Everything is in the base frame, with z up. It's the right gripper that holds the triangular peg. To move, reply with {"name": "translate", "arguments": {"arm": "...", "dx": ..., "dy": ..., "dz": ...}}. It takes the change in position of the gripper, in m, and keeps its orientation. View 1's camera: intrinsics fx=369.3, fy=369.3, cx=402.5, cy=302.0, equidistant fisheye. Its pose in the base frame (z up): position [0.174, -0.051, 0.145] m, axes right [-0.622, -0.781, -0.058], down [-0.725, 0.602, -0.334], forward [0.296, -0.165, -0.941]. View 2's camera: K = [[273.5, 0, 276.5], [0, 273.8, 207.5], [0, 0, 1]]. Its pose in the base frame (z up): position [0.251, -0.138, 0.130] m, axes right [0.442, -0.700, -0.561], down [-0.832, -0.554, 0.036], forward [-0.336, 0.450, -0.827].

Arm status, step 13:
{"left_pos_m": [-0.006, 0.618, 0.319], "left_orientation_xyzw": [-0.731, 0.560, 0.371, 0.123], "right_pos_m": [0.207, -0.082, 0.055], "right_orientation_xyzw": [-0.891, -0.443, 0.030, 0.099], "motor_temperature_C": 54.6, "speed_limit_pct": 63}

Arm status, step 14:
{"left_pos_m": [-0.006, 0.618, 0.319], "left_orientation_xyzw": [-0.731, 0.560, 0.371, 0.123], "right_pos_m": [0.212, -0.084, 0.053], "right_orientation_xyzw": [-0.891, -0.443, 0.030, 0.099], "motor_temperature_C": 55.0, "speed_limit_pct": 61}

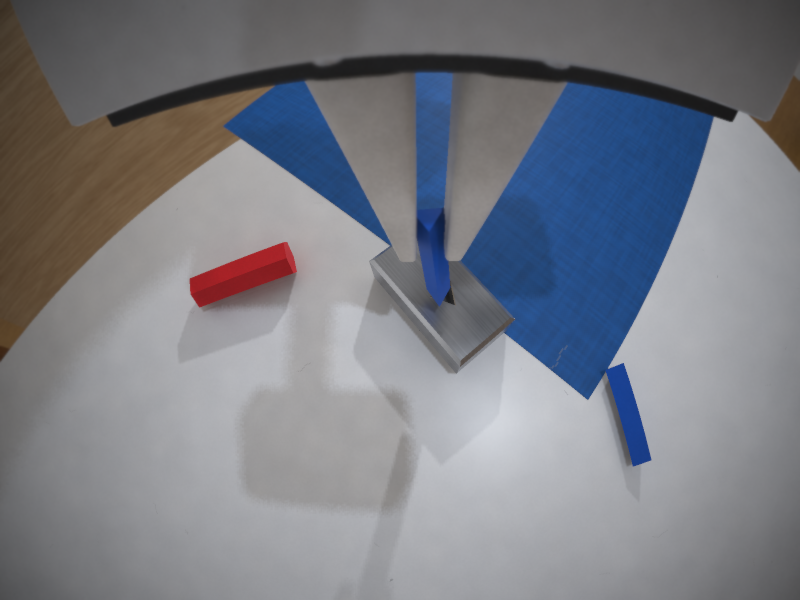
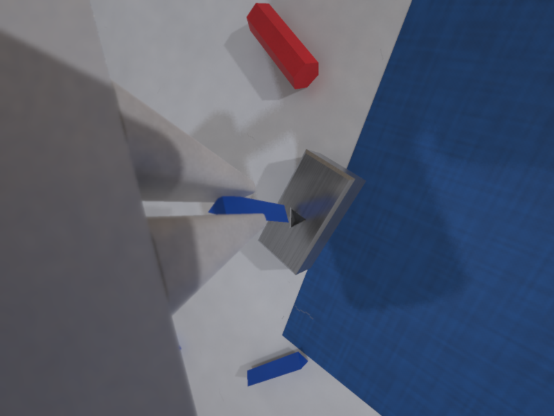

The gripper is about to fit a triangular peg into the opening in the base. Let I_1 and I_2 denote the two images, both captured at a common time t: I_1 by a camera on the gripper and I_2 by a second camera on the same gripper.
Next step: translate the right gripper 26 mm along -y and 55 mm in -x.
{"name": "translate", "arguments": {"arm": "right", "dx": -0.055, "dy": -0.026, "dz": 0.000}}
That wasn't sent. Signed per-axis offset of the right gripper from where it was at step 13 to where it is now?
[0.005, -0.002, -0.002]
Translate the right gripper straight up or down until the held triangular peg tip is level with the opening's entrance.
{"name": "translate", "arguments": {"arm": "right", "dx": 0.000, "dy": 0.000, "dz": -0.007}}
